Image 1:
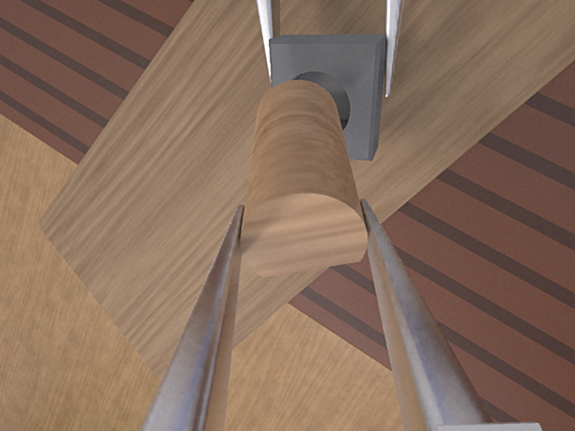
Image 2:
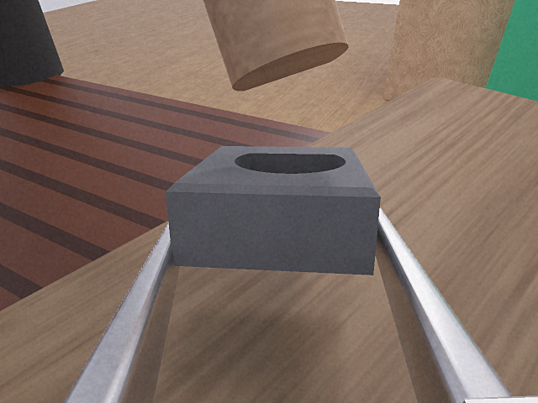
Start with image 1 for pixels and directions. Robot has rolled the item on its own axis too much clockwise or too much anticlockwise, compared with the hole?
anticlockwise

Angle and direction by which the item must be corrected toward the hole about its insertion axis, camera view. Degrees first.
10° clockwise

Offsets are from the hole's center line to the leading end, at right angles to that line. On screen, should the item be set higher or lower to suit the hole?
lower

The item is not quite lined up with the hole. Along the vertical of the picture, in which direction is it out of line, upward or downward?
Upward

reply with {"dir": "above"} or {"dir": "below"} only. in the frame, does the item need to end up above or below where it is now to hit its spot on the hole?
{"dir": "below"}

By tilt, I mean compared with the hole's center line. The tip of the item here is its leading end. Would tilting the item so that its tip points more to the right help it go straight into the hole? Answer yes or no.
yes

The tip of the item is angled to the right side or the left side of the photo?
It is angled to the left side.

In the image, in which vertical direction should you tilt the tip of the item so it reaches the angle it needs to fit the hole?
Down

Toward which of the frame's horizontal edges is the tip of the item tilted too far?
Toward the top edge

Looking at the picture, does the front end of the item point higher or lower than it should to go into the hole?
higher
